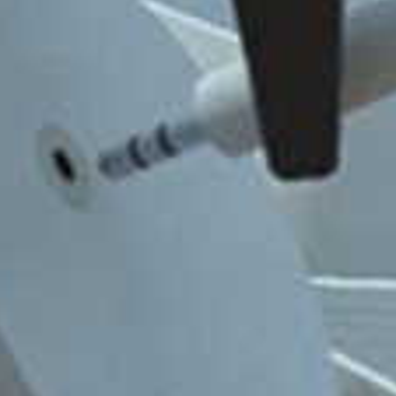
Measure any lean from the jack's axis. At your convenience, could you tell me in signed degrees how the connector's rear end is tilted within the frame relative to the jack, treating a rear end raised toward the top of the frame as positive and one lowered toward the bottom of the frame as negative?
-3°
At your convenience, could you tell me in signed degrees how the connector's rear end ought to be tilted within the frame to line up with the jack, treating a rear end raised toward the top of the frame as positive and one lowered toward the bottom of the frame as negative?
+3°
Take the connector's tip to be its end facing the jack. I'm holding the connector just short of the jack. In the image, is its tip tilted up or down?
Up
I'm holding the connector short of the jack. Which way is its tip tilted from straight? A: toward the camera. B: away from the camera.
B
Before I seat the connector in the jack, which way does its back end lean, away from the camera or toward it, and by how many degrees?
Toward the camera, by 6 degrees.
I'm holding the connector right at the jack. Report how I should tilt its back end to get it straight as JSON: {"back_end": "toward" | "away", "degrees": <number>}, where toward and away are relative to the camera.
{"back_end": "away", "degrees": 6}
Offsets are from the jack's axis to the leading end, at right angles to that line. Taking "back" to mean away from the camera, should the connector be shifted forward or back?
forward
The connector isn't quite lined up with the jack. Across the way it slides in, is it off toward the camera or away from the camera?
away
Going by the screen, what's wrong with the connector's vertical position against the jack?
It's low
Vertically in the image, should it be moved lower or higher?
Higher
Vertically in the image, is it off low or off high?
Low
